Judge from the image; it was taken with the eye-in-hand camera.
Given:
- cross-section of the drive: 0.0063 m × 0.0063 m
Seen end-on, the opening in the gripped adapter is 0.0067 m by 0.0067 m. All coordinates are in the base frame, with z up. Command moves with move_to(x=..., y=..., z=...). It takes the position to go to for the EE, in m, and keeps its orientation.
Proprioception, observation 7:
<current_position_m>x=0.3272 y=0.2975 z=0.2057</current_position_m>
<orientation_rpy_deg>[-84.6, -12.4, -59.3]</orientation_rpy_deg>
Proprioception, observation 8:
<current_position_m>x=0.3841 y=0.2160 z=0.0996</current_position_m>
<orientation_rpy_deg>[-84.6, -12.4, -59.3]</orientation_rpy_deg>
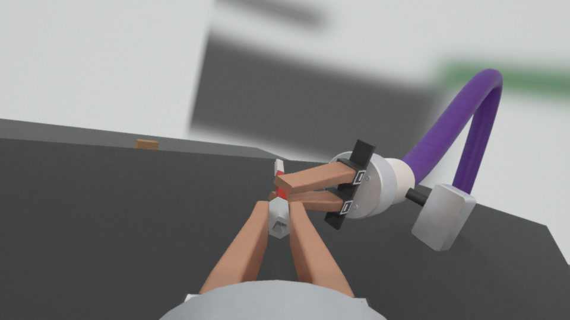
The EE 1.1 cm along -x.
move_to(x=0.3731, y=0.2160, z=0.0996)
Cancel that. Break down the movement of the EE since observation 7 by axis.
x=0.0569 y=-0.0815 z=-0.1061
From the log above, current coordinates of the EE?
x=0.3841 y=0.2160 z=0.0996
